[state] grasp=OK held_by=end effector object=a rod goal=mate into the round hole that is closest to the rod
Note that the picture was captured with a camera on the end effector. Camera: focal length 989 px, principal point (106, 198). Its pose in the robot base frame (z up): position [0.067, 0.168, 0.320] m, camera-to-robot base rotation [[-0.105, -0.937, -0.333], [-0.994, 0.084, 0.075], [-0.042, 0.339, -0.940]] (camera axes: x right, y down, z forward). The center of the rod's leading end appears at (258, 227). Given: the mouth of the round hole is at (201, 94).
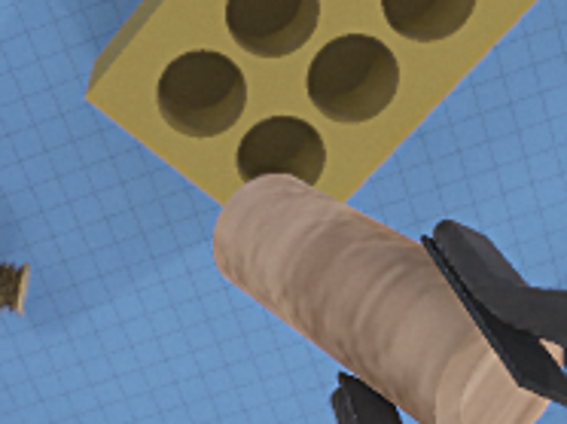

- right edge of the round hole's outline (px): (247, 94)
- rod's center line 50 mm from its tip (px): (482, 369)
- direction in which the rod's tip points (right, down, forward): [-0.43, -0.33, 0.84]

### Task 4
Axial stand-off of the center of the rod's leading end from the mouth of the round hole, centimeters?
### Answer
Unclear from nearly end-on: about 6.20 to 8.70 cm. A side view would settle it.
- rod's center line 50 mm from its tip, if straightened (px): (301, 380)
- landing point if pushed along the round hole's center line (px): (226, 113)
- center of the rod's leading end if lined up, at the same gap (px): (223, 201)

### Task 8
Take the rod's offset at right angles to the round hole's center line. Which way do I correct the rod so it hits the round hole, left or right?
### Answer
left

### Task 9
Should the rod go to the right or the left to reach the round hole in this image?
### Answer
The left

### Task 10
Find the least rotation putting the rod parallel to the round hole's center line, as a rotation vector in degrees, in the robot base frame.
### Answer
[-28, 4, 0]

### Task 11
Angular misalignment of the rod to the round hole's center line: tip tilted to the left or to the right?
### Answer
left

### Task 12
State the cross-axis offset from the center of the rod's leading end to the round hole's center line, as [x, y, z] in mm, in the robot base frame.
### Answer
[5.1, 5.6, 0.0]

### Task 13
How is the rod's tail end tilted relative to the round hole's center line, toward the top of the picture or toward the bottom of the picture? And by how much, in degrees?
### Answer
down, 1 degree

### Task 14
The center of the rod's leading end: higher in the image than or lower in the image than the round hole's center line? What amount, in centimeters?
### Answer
lower, 0.45 cm

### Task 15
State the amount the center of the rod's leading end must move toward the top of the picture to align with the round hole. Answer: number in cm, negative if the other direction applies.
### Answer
+0.45

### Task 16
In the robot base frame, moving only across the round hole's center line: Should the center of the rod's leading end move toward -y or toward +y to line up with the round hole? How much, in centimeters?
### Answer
+y, 0.56 cm
